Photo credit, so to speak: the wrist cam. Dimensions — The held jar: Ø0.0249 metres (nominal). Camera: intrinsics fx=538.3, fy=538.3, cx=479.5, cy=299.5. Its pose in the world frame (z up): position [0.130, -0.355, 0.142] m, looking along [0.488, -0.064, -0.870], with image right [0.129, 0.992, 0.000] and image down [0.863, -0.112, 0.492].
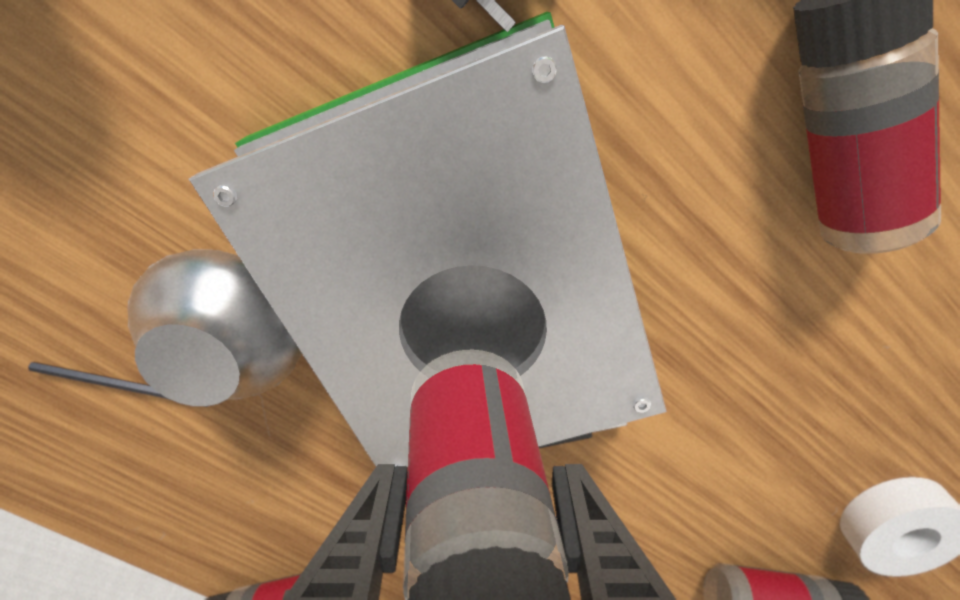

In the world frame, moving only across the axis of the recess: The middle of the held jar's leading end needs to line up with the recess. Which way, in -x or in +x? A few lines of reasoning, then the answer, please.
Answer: Move right ≈ 0.9 mm, along [0.16, 0.99, 0.00]
Move away from the camera ≈ -8.1 mm, along [0.99, -0.16, 0.00]
x: 0.9 × 0.16 + -8.1 × 0.99 = -7.9 mm
So: -x
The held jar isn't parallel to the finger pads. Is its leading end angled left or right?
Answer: left
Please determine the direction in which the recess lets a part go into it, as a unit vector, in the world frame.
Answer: [0.00, 0.00, -1.00]
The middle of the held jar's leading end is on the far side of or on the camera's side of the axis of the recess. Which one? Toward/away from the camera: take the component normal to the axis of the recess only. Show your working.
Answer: Leading end at (467, 390), recess at (472, 332)
Gap along the axis ≈ 11.4 mm
Pushed straight in, it lands at (468, 360)
Its miss has a component of 28.2 px away from the camera
Scale that way ≈ 3.48 px/mm
Offset = 28.2 / 3.48 = 8.1 mm
So: far side
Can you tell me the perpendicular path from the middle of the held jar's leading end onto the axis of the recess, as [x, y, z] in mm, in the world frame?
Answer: [-7.9, 2.2, 0.0]
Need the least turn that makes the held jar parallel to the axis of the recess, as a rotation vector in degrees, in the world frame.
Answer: [5, -1, 0]
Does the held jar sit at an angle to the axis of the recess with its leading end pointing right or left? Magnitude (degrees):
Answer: left, 5°
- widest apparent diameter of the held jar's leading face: 93 px
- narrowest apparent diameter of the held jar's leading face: 73 px
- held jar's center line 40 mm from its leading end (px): (483, 550)
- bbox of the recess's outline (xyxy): [398, 265, 546, 390]
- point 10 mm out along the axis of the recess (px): (472, 357)
